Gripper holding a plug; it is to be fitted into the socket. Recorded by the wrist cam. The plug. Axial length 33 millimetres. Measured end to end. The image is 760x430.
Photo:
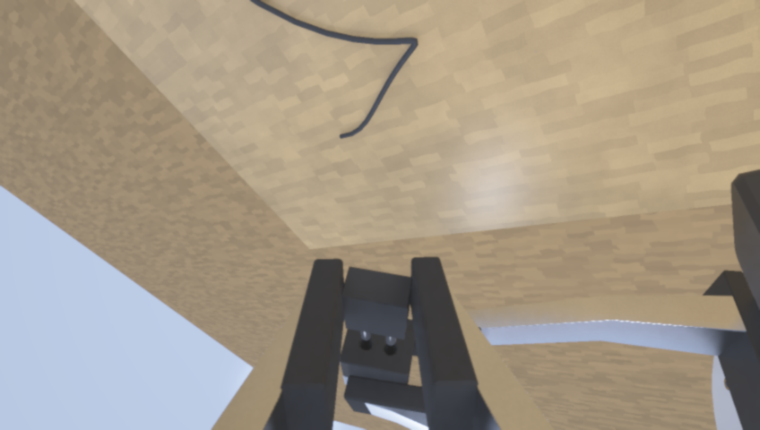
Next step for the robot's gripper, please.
It's lined up and straight, so slide it straight in.
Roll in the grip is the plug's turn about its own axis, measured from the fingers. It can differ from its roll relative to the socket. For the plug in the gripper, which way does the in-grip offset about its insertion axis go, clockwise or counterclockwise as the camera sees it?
clockwise
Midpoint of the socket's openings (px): (378, 346)
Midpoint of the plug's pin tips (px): (378, 337)
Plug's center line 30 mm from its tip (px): (377, 291)
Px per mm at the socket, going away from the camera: 3.0
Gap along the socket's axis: 6 mm
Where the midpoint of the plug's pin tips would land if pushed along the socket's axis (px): (378, 345)
